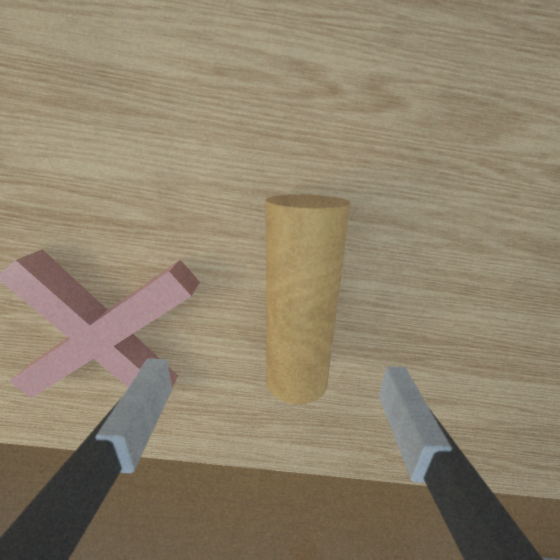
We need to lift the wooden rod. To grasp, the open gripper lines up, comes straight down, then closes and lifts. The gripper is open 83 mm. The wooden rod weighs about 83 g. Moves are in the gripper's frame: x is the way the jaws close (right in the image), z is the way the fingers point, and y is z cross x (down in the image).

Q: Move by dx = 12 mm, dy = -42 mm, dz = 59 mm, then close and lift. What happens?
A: It's held firmly, and lifts cleanly.

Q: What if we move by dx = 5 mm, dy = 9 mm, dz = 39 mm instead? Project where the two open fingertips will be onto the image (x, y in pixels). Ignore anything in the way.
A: (208, 333) and (363, 339)

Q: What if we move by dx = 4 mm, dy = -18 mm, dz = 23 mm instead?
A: (193, 305) and (382, 311)

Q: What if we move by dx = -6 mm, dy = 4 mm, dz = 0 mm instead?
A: (156, 381) and (364, 388)

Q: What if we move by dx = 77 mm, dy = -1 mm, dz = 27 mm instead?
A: (350, 337) and (522, 343)
